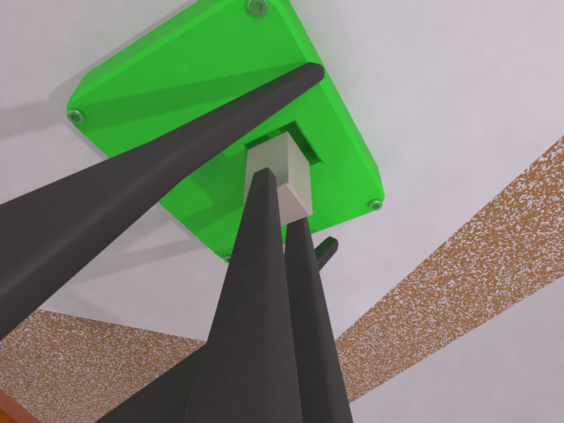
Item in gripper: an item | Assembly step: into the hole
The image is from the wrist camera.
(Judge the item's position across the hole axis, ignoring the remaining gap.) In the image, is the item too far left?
Yes

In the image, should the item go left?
No

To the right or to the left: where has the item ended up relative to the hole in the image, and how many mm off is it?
To the left, 1.4 mm
